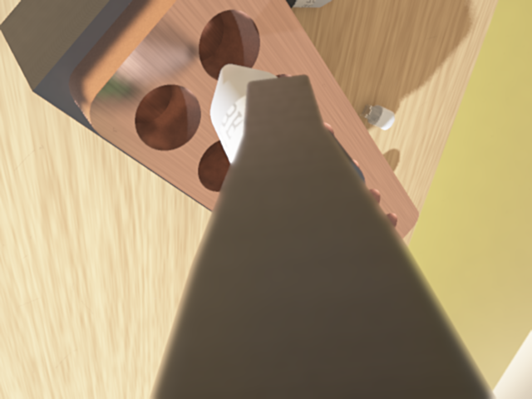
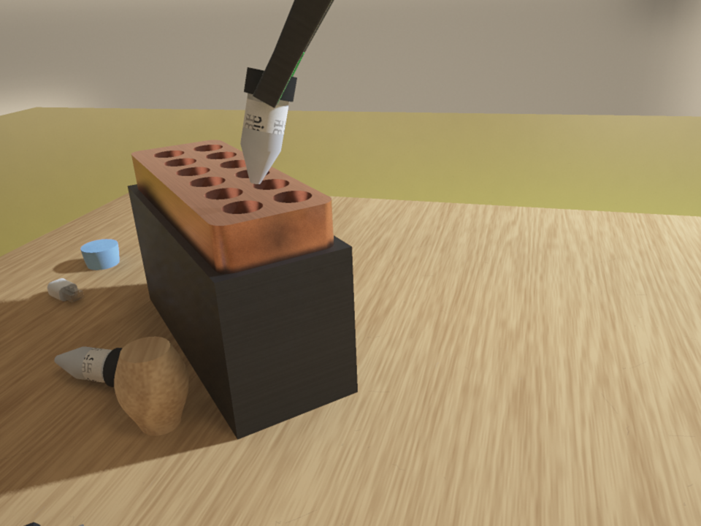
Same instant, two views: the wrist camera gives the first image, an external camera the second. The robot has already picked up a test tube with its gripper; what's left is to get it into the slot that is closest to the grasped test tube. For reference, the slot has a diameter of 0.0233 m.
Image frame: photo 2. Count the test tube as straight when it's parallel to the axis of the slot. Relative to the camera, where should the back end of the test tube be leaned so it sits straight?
Toward the camera

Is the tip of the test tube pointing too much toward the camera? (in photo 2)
Yes

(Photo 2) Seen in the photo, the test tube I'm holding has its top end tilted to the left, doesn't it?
No

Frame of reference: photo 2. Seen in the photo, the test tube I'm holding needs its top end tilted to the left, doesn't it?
Yes

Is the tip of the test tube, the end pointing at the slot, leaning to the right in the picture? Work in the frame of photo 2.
No

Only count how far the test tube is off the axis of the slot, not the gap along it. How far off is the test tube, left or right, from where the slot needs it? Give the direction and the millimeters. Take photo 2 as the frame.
9 mm right

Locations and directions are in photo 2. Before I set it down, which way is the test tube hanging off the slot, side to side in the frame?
Right

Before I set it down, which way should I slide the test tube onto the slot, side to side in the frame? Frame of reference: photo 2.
Left
